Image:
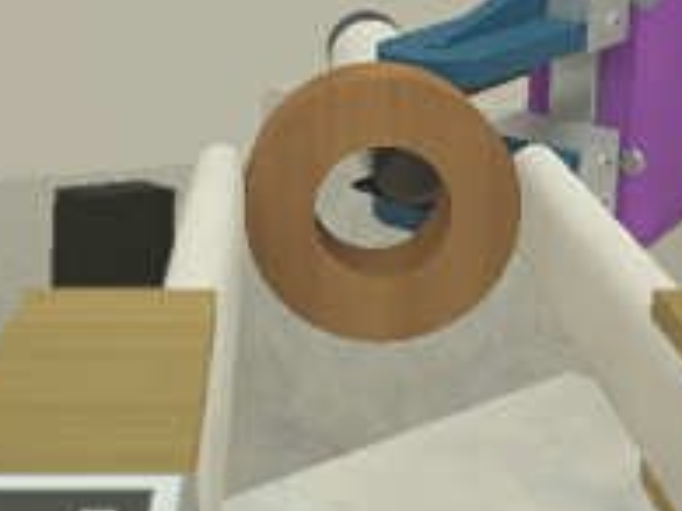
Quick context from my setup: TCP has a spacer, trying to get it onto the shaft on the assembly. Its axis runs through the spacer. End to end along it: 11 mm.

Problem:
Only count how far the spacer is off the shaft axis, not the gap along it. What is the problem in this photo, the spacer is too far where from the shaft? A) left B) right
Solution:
A
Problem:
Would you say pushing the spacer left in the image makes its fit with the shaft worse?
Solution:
Yes
